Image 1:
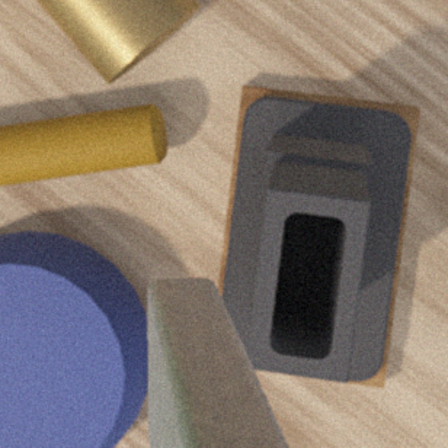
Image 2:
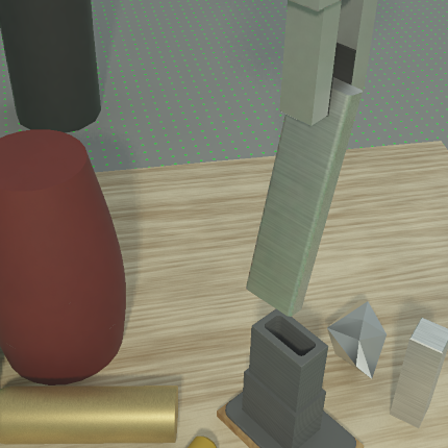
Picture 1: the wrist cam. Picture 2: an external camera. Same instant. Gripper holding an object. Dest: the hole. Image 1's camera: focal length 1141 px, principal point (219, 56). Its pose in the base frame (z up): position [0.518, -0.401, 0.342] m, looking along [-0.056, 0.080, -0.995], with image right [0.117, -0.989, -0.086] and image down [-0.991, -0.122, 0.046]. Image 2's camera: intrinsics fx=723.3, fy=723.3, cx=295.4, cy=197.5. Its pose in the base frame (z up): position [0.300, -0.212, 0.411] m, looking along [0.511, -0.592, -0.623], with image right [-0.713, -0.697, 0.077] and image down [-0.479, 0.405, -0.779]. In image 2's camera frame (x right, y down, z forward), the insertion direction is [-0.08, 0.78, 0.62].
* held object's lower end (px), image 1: (182, 362)
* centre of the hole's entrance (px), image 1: (307, 286)
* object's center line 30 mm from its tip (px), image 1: (202, 435)
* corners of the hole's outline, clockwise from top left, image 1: (285, 210), (348, 218), (330, 361), (267, 352)
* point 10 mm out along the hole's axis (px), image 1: (307, 299)
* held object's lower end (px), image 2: (273, 297)
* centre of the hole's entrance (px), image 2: (289, 335)
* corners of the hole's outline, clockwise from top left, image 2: (262, 325), (278, 313), (317, 345), (301, 357)
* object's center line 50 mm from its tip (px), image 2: (296, 207)
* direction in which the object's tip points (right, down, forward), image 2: [-0.21, 0.85, 0.48]
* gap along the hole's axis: 45.1 mm
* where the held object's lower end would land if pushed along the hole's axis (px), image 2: (268, 359)
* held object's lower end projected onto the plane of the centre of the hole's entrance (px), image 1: (209, 291)
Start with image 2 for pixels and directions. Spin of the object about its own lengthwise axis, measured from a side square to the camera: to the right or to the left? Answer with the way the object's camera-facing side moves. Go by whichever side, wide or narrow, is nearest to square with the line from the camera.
left
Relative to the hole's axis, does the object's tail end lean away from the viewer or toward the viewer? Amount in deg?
away, 9.4 degrees
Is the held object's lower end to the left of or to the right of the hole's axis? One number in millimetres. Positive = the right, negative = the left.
-9.8
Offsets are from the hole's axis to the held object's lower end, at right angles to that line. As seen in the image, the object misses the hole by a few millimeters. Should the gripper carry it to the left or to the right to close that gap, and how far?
To the right, 9.8 mm
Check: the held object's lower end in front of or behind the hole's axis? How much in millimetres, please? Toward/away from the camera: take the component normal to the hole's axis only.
in front, 17.1 mm
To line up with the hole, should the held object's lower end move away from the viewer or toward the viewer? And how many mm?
away, 17.1 mm
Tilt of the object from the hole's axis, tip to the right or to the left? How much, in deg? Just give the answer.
left, 7.5 degrees
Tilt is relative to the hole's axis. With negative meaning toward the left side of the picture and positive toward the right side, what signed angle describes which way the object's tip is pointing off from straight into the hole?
-7.5°
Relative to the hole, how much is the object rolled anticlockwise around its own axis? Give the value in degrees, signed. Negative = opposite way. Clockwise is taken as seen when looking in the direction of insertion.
6.7
